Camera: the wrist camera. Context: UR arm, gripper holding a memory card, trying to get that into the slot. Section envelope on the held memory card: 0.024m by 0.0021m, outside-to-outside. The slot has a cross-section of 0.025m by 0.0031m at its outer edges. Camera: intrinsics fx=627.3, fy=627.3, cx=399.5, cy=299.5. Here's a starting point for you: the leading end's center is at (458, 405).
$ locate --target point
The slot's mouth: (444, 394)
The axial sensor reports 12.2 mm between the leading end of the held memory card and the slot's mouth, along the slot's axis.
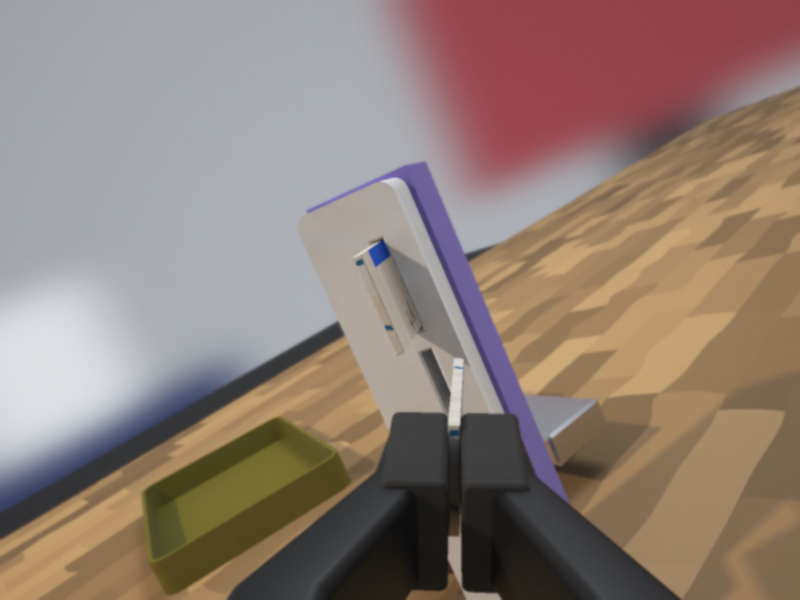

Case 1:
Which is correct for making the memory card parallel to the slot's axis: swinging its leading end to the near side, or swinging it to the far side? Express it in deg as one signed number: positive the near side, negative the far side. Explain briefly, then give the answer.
Leading end at (458, 405)
30 mm back along its center line: (454, 476)
If it were straight, that would be at (440, 469)
The difference has a component of 2.9 px to the far side
At about 4.67 px/mm, that's 2.9 / 4.67 = 0.6 mm
Its tail end leans asin(0.6 / 30) = 1° that way, so its leading end points to the near side
=> -1

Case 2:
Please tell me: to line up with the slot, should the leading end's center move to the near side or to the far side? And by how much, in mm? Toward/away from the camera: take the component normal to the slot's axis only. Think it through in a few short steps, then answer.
Leading end at (458, 405), slot at (444, 394)
Gap along the axis ≈ 12.2 mm
Pushed straight in, it lands at (464, 386)
Its miss has a component of 14.1 px to the near side
Scale that way ≈ 3.62 px/mm
Offset = 14.1 / 3.62 = 3.9 mm
=> 3.9 mm to the far side

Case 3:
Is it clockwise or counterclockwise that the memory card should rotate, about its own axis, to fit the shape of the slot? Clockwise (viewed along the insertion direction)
Counterclockwise

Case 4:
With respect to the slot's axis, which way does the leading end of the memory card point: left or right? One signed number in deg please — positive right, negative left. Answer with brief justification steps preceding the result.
Leading end at (458, 405)
30 mm back along its center line: (454, 476)
If it were straight, that would be at (440, 469)
The difference has a component of 15.8 px right
At about 5.33 px/mm, that's 15.8 / 5.33 = 3.0 mm
Its tail end leans asin(3.0 / 30) = 6° that way, so its leading end points left
=> -6

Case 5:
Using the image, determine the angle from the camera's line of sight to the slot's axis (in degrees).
24

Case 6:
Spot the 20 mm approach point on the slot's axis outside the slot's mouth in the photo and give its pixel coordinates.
(432, 428)

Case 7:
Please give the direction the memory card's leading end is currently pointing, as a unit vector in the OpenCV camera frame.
[0.12, -0.29, 0.95]
